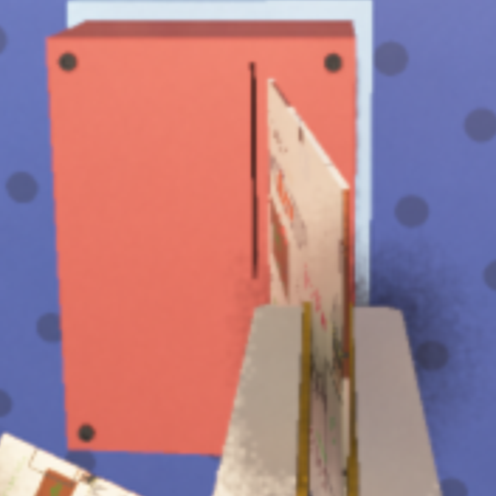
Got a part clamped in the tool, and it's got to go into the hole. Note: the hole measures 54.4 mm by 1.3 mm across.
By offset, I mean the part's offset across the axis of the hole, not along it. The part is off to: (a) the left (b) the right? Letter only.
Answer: b

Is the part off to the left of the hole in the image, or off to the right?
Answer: It's off to the right.

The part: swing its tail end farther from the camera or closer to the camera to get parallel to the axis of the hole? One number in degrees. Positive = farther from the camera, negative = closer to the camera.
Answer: 5

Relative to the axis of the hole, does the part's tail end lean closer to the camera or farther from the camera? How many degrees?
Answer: 5 degrees closer

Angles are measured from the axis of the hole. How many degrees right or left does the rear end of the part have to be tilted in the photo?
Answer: 9° left.

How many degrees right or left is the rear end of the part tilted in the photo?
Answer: 9° right.

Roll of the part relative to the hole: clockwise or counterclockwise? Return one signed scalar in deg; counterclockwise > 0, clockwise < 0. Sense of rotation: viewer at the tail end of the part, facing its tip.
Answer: 0

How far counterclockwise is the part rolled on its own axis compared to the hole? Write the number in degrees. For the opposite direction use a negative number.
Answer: 0

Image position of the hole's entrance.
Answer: (254, 173)

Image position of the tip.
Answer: (271, 202)

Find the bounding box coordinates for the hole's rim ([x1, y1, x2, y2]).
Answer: [250, 66, 258, 275]

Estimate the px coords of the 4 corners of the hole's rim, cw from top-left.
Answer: (250, 66), (255, 66), (258, 275), (252, 275)

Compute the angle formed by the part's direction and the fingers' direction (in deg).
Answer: 25

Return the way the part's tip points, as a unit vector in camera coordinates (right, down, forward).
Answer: [-0.09, -0.13, 0.99]

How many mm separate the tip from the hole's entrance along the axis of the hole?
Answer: 24 mm

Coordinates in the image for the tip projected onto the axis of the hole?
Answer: (244, 206)

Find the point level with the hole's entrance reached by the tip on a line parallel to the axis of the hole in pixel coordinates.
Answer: (277, 170)
